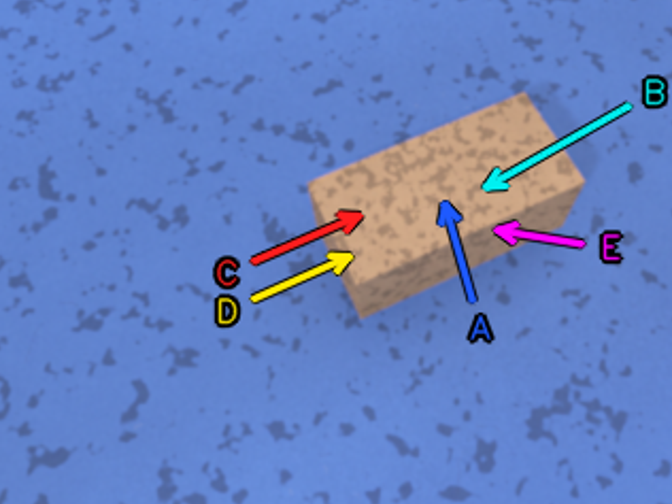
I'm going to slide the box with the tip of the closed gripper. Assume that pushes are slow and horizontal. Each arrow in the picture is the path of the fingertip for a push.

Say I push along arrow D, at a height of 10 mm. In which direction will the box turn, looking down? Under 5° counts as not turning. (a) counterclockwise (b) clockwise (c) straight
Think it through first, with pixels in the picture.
The push goes from (254, 298) to (349, 256).
In the picture, it goes mostly right.
The center of mass is at (442, 205). Projected to the push's height, it's at (441, 215).
The push's line passes through the center of mass.
Pushing right, through the center of mass, slides it with almost no turn.
Answer: c
